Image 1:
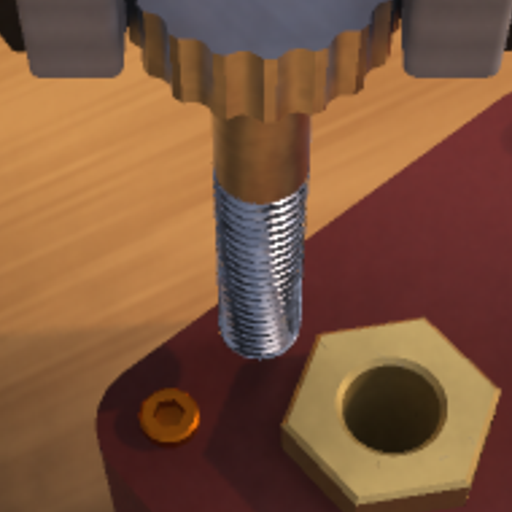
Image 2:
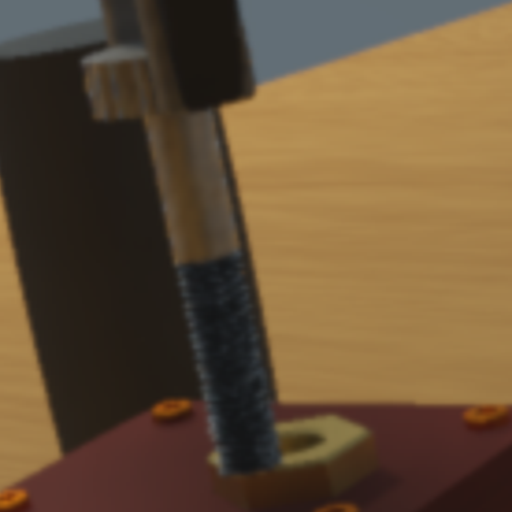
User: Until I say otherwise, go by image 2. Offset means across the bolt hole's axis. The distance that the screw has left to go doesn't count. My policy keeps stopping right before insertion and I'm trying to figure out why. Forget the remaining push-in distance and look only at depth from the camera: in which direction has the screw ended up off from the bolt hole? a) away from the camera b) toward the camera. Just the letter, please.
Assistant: b
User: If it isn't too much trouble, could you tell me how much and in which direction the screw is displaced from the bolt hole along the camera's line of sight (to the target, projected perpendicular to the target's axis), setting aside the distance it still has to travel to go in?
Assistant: 10.3 mm toward the camera
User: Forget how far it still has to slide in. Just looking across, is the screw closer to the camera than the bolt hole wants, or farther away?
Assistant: closer
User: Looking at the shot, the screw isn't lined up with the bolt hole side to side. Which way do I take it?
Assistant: Right
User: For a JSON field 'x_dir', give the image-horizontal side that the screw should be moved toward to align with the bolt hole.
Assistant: right
